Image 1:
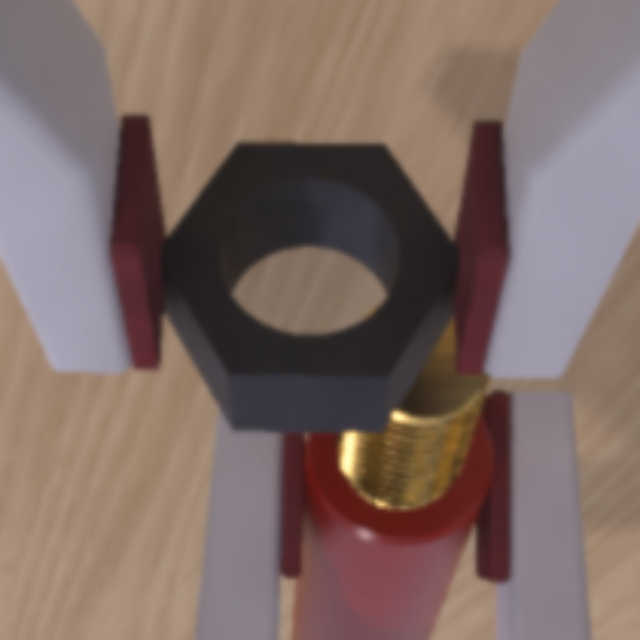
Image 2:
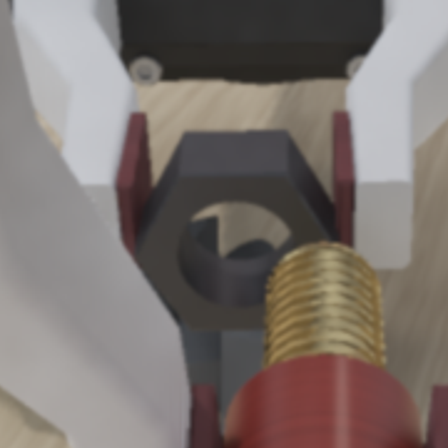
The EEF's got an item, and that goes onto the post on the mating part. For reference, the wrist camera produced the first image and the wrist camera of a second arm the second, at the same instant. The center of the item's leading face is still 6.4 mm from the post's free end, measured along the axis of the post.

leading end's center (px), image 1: [309, 319]
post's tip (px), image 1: [421, 355]
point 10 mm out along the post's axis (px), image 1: [433, 303]
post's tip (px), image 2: [323, 289]
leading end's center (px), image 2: [236, 256]
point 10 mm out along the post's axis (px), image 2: [323, 237]
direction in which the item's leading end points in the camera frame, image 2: [0.02, 0.65, -0.76]
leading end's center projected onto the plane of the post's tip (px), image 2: [233, 290]
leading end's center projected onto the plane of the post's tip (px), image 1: [307, 352]
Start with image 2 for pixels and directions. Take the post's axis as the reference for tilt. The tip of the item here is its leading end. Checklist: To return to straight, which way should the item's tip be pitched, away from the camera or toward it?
The tip should be pitched 2.4° away from the camera.
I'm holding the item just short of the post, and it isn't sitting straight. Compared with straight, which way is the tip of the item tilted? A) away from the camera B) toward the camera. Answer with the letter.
B
